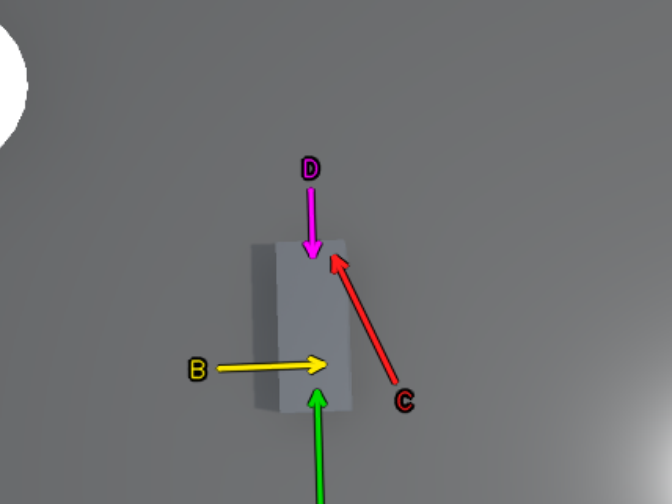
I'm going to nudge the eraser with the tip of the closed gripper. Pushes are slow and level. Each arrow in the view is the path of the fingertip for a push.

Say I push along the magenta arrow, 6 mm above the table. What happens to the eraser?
It slides along with almost no turn.
